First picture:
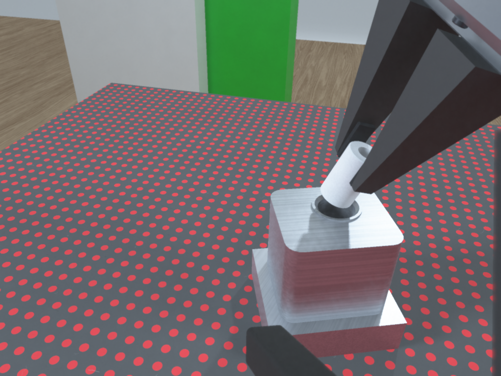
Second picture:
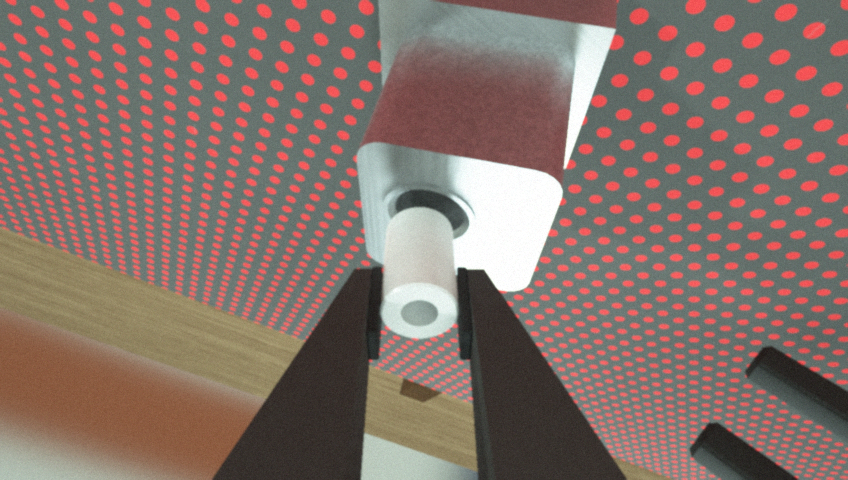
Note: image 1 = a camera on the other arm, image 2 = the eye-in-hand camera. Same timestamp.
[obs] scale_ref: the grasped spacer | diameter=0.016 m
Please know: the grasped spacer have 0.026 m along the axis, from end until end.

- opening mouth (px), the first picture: [336, 205]
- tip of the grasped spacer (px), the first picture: [336, 194]
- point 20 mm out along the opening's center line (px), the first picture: [342, 168]
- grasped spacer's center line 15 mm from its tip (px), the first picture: [352, 171]
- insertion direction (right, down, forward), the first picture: [-0.02, 0.84, 0.55]
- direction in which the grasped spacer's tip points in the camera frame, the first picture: [-0.35, 0.68, 0.64]
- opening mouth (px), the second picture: [428, 217]
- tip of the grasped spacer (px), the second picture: [419, 234]
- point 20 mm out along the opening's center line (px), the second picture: [409, 287]
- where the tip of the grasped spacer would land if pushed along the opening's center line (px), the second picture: [424, 217]
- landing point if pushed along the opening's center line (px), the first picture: [334, 204]

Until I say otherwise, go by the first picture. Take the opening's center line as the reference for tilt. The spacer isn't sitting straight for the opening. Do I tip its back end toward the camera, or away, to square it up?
Away

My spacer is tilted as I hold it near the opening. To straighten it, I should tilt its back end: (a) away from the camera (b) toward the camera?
a

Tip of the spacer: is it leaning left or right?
Left.
